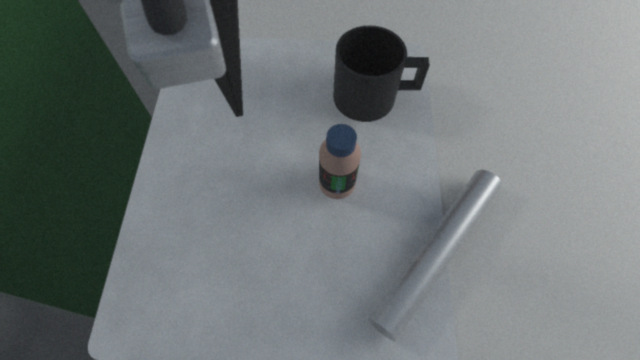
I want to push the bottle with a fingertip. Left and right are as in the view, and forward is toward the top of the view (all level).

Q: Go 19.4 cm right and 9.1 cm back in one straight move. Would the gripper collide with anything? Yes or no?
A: No
